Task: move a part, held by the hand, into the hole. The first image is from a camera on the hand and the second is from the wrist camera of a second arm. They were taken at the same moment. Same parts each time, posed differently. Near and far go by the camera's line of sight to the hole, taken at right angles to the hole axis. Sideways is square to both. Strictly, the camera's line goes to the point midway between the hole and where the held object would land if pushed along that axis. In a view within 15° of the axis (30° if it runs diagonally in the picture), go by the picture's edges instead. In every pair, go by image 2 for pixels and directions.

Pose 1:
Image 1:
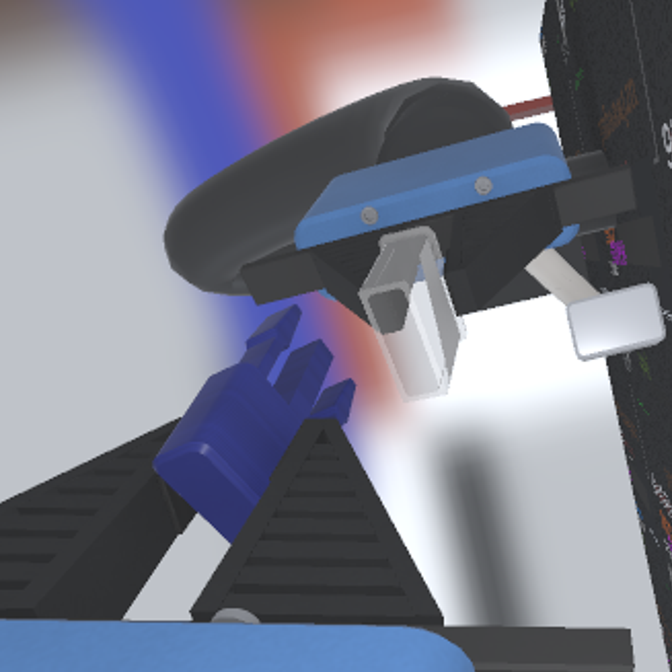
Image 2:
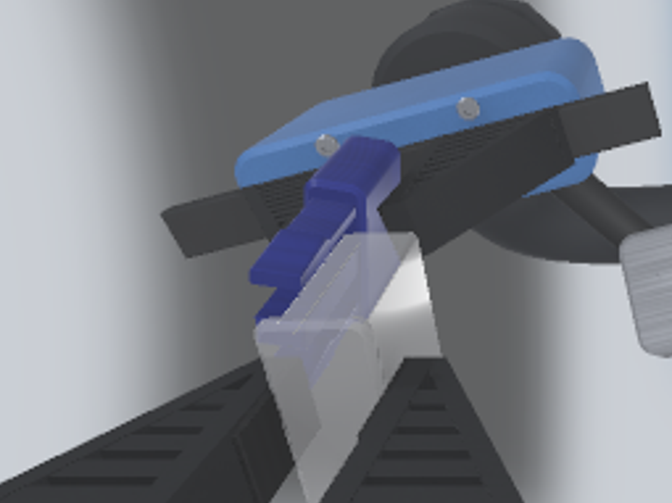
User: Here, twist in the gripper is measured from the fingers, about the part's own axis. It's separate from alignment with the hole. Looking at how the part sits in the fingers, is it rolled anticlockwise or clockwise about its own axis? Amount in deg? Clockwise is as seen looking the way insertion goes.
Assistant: anticlockwise, 24.6 degrees
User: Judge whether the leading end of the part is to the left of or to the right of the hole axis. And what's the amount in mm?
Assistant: left, 12.7 mm
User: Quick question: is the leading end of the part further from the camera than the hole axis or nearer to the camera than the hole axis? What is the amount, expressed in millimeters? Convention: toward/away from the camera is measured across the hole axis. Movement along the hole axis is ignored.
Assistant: further, 14.4 mm
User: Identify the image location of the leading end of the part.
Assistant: [280, 335]

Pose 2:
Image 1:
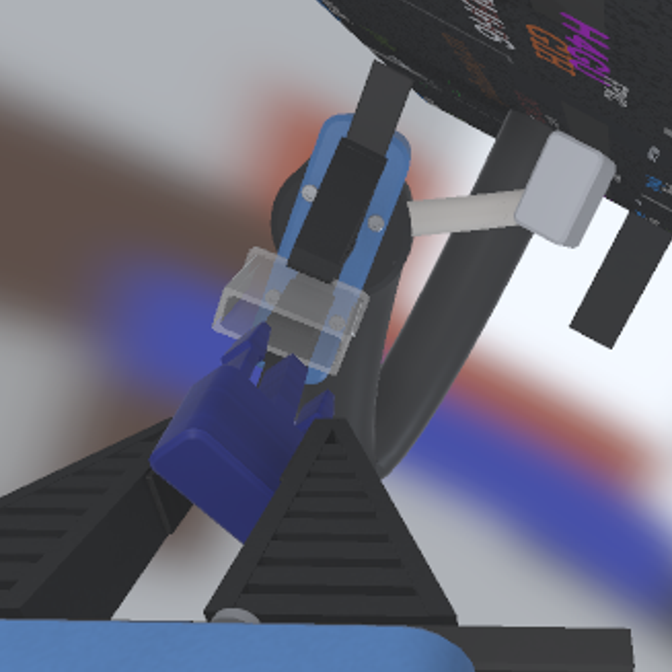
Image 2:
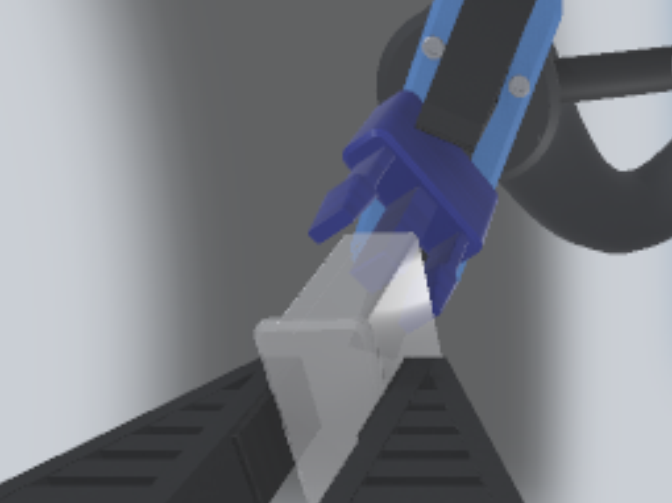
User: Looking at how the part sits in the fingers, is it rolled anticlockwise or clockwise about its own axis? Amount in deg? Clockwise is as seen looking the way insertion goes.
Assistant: anticlockwise, 31.9 degrees
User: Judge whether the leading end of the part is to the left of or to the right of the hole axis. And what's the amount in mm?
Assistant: left, 5.8 mm
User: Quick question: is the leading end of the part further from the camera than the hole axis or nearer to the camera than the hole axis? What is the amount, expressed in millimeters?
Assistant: nearer, 0.5 mm
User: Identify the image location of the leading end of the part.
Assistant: [376, 274]

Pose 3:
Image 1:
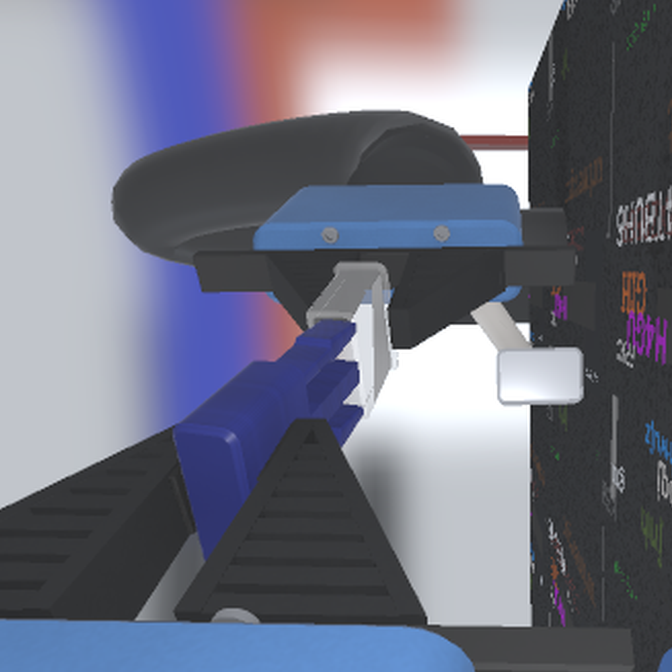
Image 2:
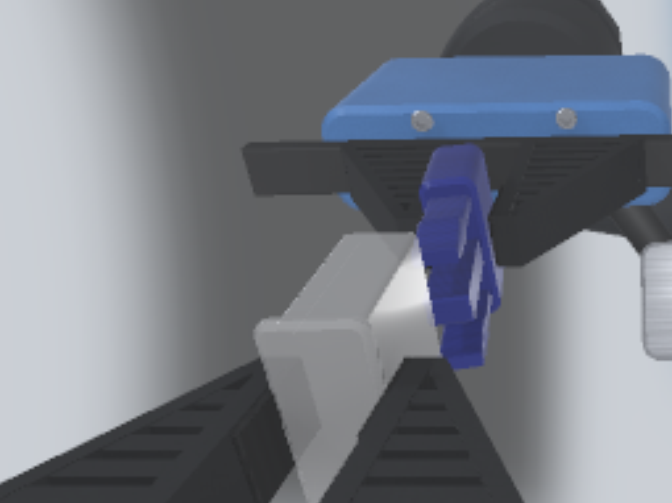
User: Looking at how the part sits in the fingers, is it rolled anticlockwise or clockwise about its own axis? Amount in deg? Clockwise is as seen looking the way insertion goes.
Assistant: clockwise, 3.2 degrees
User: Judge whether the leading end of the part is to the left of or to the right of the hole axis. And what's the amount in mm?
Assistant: right, 6.5 mm
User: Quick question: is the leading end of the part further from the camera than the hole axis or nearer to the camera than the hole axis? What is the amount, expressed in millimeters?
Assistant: further, 1.9 mm
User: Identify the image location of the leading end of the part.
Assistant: [448, 312]
